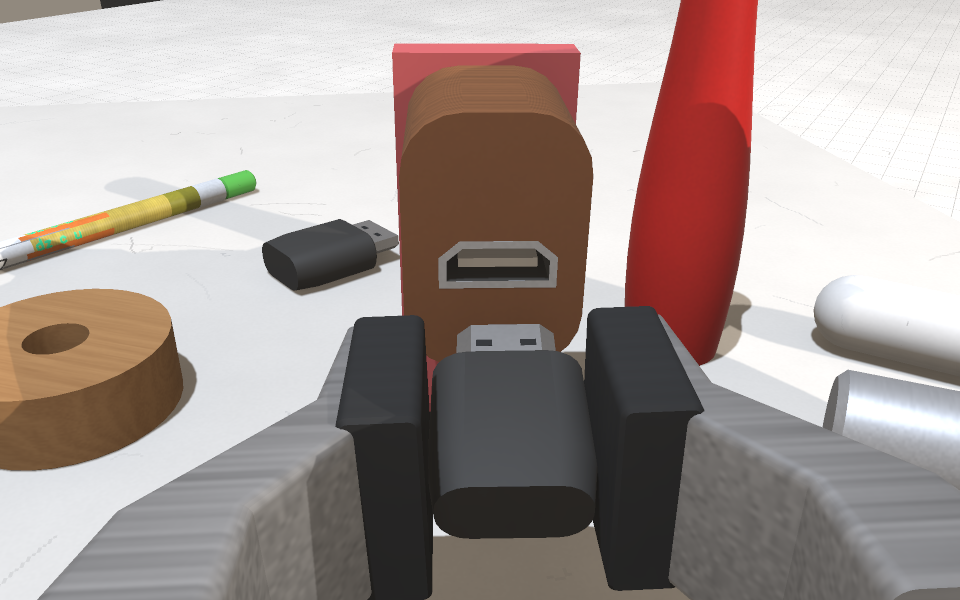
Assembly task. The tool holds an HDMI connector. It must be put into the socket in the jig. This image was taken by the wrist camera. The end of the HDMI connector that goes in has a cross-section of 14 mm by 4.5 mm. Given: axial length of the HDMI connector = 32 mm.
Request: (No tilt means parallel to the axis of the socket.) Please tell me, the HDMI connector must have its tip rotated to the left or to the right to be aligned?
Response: To the left.
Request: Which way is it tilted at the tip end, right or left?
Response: right
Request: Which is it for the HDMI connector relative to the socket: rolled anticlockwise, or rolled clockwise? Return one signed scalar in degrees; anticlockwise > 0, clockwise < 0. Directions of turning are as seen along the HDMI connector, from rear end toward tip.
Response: +2
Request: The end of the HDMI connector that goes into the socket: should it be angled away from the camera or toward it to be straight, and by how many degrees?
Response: Away from the camera, 9°
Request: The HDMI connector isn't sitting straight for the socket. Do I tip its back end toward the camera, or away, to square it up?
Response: Toward
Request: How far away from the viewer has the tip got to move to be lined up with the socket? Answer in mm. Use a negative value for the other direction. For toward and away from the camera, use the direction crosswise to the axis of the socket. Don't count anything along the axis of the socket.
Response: -11.1
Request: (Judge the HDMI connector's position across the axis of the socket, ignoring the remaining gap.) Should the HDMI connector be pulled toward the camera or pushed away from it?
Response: pulled
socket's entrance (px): (498, 264)
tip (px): (505, 335)
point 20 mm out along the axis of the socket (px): (509, 337)
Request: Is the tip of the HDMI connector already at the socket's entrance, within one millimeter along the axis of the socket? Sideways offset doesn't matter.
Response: yes
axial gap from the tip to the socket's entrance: 0.7 mm
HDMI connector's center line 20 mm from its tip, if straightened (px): (516, 416)
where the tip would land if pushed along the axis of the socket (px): (504, 332)
